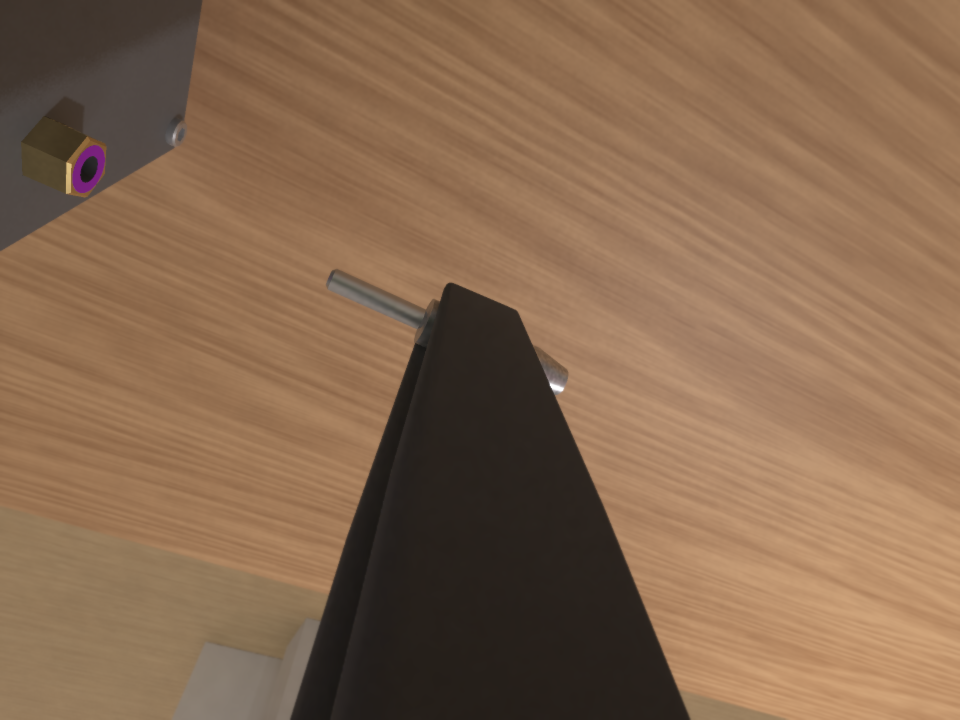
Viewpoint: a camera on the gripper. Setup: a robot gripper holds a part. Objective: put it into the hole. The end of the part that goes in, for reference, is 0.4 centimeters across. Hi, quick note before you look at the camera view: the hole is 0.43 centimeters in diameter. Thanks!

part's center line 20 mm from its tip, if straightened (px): (434, 324)
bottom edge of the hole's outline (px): (83, 182)
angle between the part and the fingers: 85.2 degrees
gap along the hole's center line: 38.1 mm
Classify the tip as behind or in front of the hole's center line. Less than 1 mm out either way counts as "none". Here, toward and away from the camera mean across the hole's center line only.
none
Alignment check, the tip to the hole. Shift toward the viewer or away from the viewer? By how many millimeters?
0.0 mm
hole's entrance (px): (89, 169)
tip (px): (328, 277)
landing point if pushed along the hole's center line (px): (89, 169)
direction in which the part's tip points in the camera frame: [-0.88, -0.39, -0.27]
